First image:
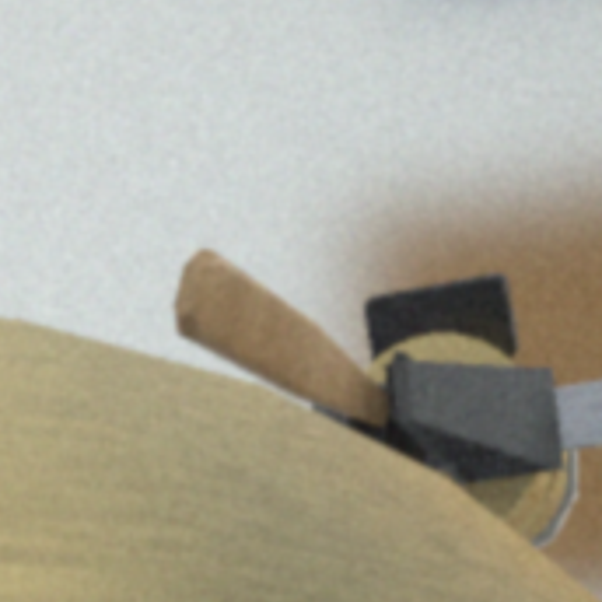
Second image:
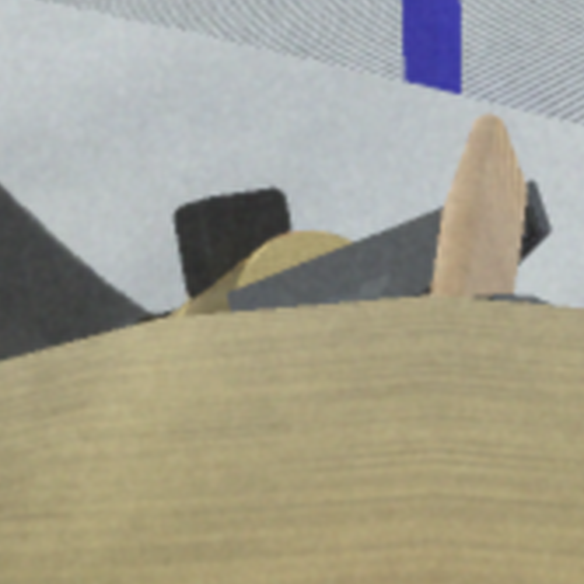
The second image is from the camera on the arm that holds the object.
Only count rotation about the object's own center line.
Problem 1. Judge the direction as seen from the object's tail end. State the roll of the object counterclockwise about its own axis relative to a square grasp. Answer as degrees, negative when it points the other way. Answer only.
20
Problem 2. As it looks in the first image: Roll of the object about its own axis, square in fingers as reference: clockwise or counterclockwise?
Clockwise
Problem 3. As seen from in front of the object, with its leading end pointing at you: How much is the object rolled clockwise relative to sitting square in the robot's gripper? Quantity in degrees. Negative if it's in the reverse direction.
20
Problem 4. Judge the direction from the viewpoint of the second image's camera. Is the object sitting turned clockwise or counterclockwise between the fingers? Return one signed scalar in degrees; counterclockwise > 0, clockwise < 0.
20
